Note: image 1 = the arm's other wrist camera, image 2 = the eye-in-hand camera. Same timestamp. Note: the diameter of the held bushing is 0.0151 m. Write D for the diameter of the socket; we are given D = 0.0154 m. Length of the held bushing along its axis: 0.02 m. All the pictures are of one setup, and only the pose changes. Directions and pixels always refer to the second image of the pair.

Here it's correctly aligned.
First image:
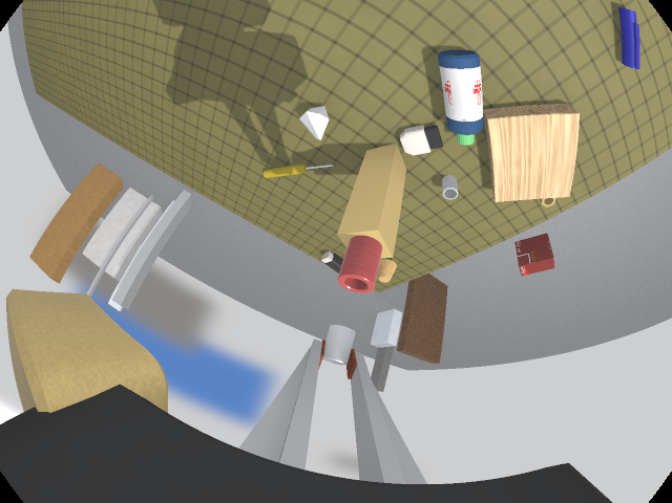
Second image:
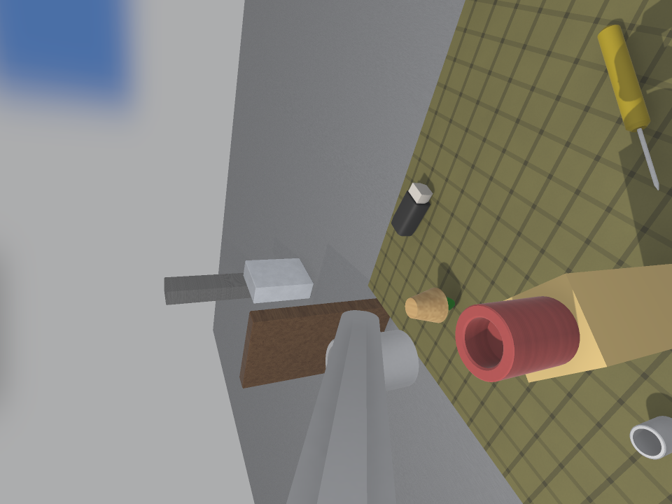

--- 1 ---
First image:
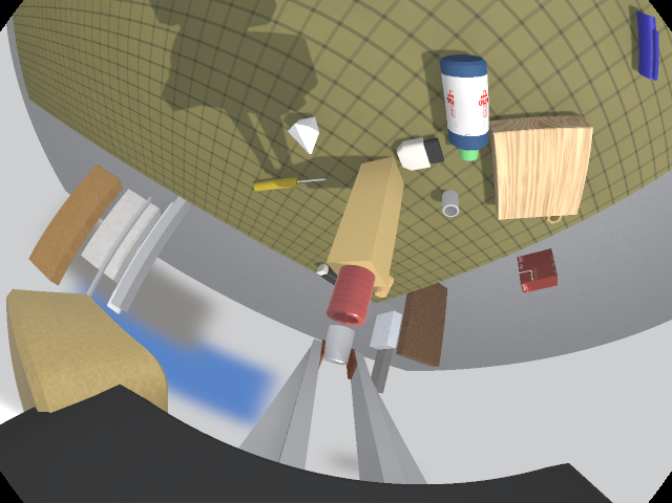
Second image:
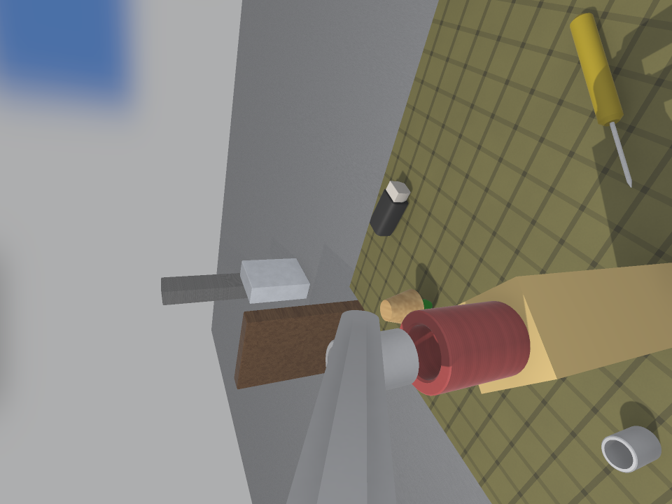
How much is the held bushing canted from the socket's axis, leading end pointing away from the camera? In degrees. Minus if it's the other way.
-1

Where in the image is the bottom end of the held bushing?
(401, 356)

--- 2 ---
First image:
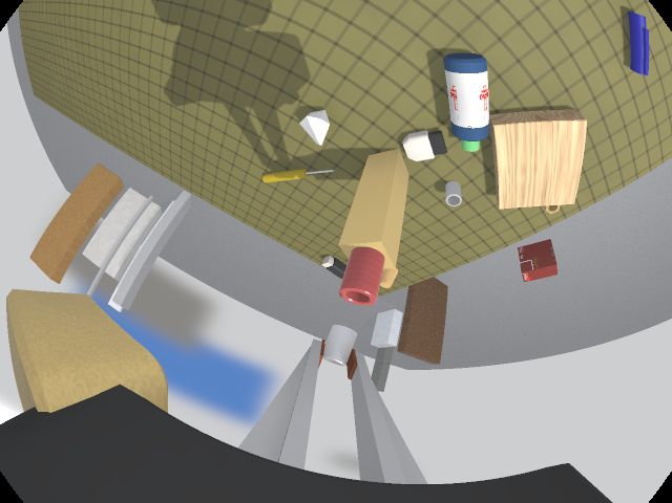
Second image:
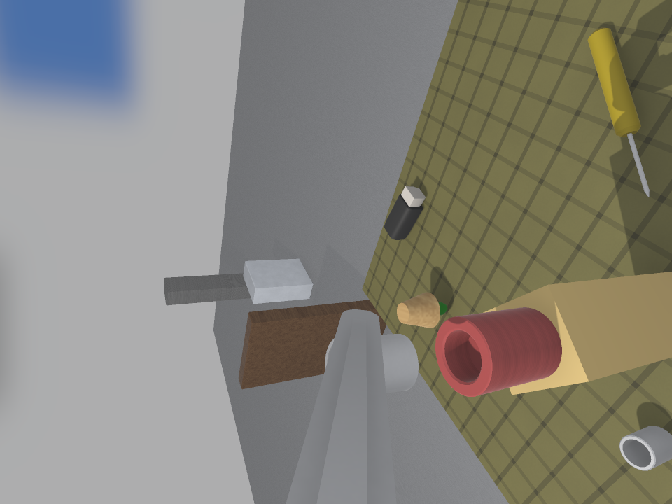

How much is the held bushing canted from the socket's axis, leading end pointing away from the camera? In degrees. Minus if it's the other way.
3

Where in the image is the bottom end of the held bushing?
(400, 361)

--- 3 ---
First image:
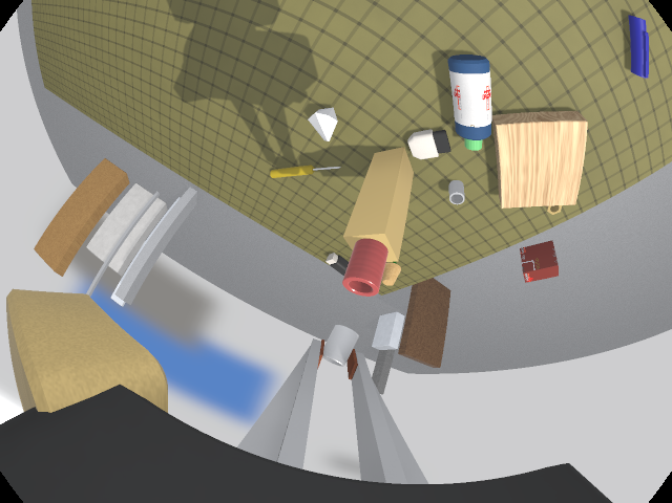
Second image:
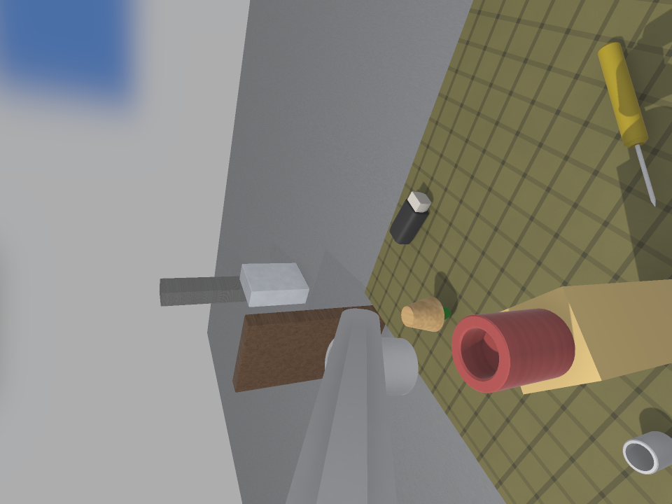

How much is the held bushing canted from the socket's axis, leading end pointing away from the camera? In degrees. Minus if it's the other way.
5

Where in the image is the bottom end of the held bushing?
(399, 366)

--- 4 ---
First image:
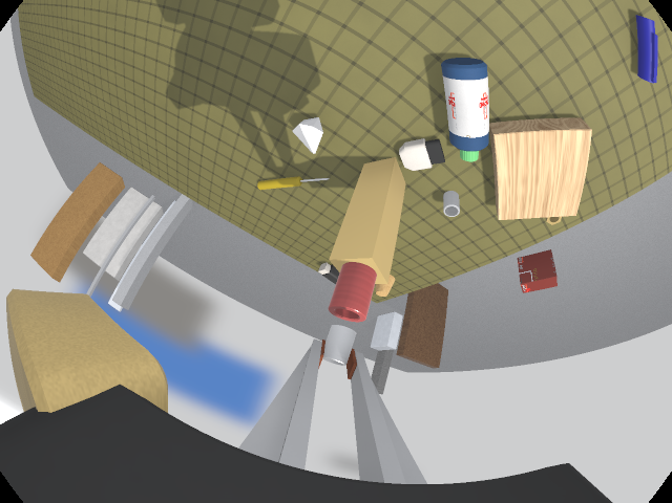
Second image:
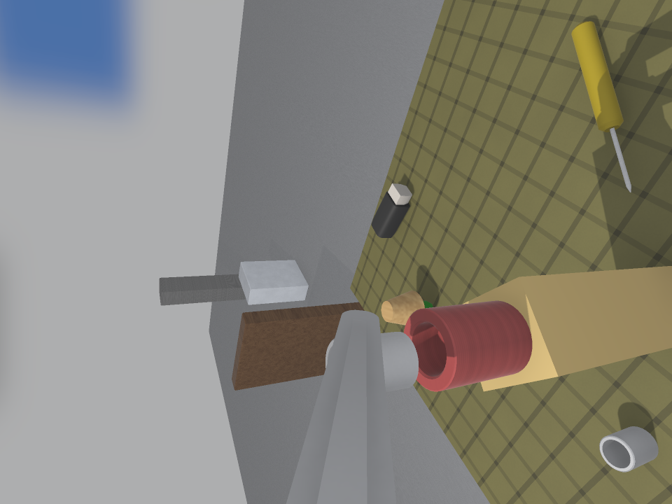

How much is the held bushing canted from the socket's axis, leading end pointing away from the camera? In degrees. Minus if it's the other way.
1

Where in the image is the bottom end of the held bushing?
(401, 359)

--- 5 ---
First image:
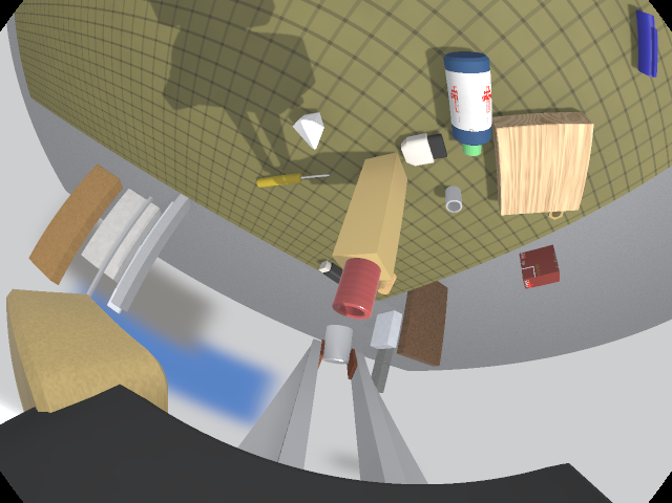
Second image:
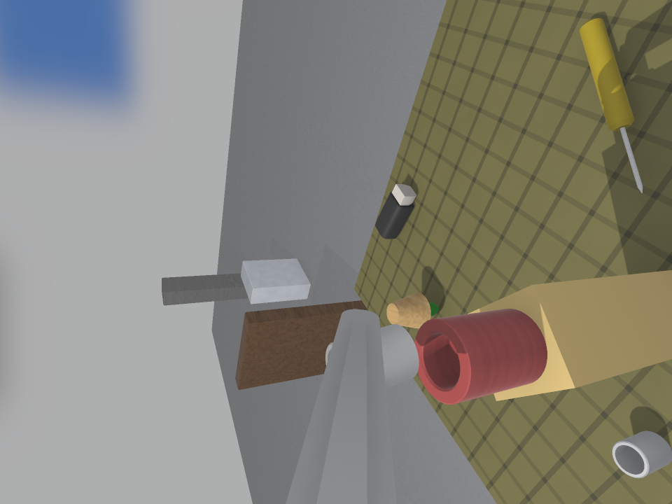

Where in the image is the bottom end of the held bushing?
(401, 351)
